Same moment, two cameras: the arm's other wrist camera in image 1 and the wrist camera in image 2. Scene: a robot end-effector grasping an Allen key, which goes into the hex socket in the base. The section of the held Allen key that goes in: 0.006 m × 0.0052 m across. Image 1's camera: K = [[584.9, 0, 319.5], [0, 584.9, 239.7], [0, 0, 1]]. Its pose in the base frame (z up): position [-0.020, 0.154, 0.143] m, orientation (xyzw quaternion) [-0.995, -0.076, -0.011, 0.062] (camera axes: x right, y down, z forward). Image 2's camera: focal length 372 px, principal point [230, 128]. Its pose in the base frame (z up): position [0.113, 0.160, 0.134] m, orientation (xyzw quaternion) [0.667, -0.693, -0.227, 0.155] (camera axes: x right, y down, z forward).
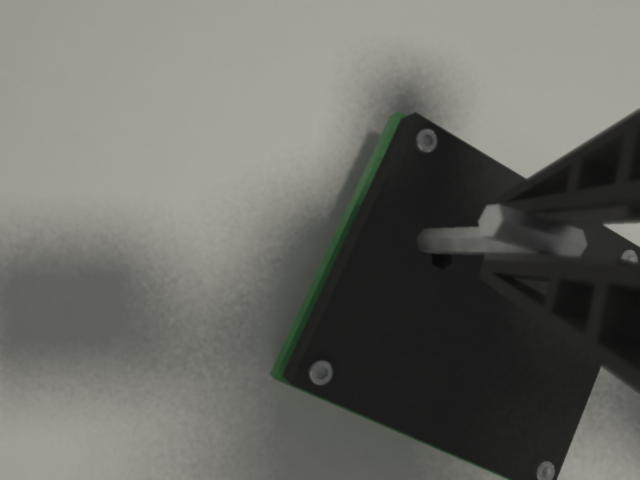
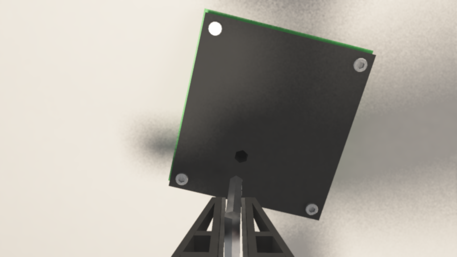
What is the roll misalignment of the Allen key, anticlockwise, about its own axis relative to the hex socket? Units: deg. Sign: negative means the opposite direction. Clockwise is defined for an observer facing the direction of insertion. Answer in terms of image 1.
13
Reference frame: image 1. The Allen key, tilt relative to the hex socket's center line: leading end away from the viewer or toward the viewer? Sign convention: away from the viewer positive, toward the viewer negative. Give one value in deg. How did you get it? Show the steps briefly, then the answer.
Leading end at [426, 241]
30 mm back along its center line: [510, 241]
If it were straight, that would be at [498, 241]
The difference has a component of 12.7 px away from the viewer
At about 4.58 px/mm, that's 12.7 / 4.58 = 2.8 mm
Its tail end leans asin(2.8 / 30) = 5° that way, so its leading end points toward the viewer
Answer: -5
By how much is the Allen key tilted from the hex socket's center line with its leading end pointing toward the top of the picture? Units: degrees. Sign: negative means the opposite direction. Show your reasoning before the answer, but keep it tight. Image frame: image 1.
Leading end at [426, 241]
30 mm back along its center line: [510, 241]
If it were straight, that would be at [498, 241]
The difference has a component of 0.6 px toward the top of the picture
At about 5.25 px/mm, that's 0.6 / 5.25 = 0.1 mm
Its tail end leans asin(0.1 / 30) = 0° that way
Answer: 0
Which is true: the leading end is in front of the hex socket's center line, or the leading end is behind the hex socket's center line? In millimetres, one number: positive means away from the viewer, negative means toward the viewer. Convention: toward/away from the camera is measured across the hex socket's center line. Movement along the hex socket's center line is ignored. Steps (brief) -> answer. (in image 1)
Image 1: leading end at [426, 241], hex socket at [441, 257]
Image 2: leading end at [236, 181], hex socket at [241, 156]
Let g be the gap along the axis, d the offset away from image 1's camera, and s the offset downward in image 1
s ≈ -3.9 mm
In image 1 it looks -3.8 mm out along the axis: 0.47 g + 0.88 d + 0.02 s = -3.8
In image 2 it looks 11.2 mm out along the axis: 0.34 g - 0.93 d - 0.15 s = 11.2
Solving: g = 8.0 mm, d = -8.5 mm
Answer: -8.5
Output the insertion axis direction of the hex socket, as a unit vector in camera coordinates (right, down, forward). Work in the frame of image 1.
[-0.28, 0.00, 0.96]
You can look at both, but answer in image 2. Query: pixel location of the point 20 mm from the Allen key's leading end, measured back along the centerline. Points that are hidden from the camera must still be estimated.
[234, 198]
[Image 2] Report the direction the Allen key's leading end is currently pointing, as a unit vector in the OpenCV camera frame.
[0.04, -0.19, 0.98]
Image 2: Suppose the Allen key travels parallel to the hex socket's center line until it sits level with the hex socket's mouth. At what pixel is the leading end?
[236, 174]
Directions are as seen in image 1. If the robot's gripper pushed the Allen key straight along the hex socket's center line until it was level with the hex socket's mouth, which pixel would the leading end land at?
[411, 240]
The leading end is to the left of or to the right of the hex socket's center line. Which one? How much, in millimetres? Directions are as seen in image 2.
Left, 2.3 mm
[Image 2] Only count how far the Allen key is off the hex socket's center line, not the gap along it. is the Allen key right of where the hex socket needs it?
no
